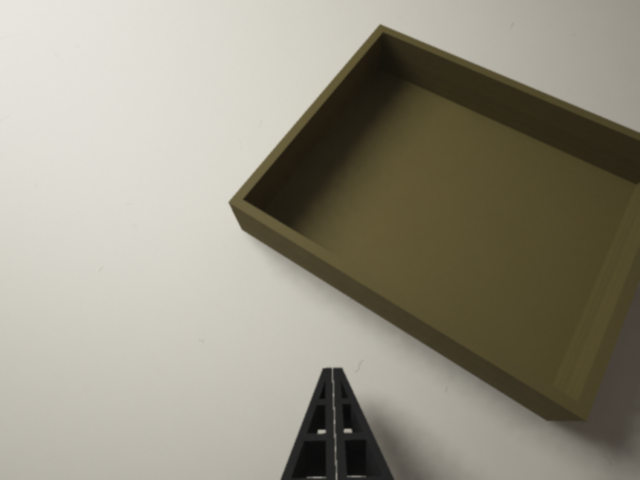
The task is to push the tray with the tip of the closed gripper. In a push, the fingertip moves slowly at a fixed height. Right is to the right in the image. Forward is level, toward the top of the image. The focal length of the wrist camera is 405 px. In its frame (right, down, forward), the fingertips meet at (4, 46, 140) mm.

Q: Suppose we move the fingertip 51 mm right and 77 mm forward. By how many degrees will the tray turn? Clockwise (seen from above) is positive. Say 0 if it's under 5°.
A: 0
